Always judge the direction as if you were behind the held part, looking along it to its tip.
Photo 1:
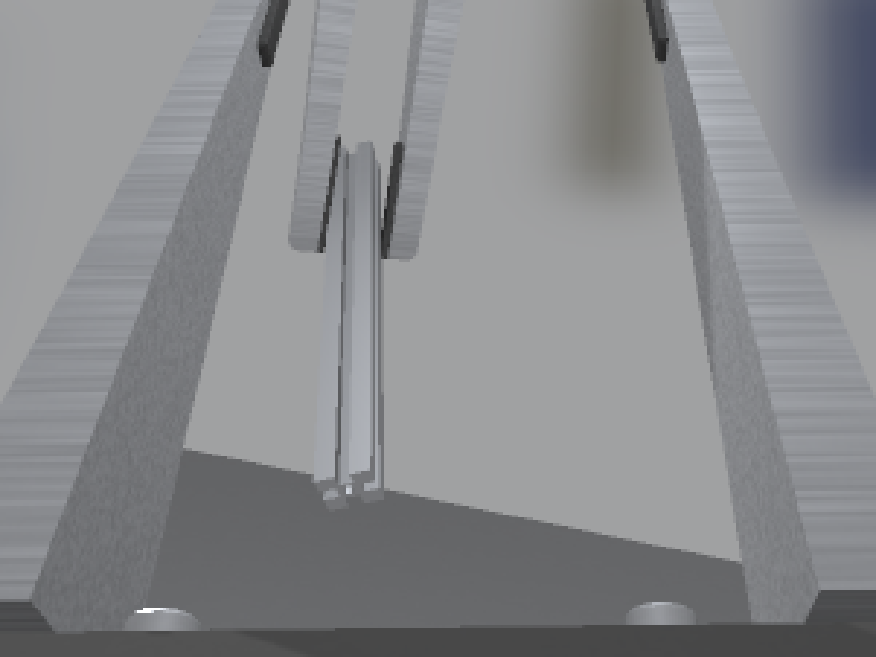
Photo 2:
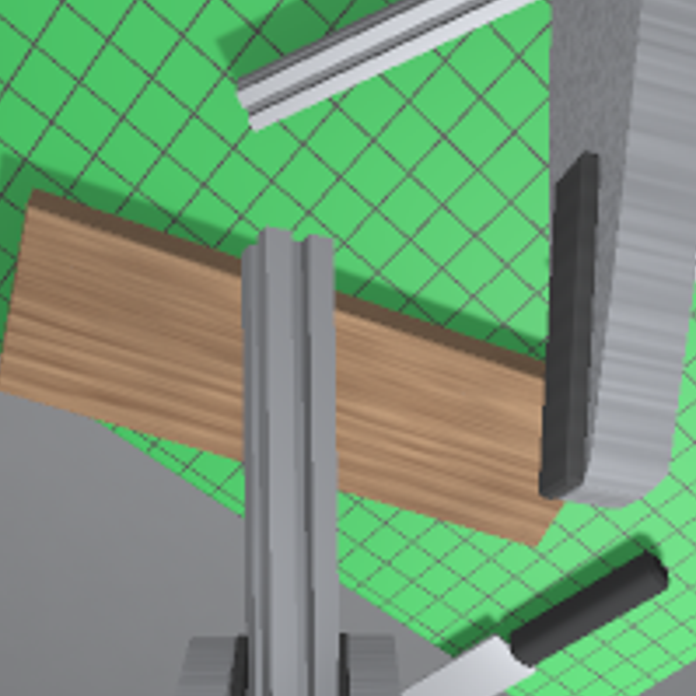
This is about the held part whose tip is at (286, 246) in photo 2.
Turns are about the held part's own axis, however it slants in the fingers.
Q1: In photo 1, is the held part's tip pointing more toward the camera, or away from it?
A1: Toward
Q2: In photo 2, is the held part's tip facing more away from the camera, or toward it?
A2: Away
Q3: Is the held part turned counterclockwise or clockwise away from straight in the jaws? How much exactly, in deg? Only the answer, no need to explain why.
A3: 25 degrees clockwise
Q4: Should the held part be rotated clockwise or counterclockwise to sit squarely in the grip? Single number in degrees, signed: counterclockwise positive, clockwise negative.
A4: 25
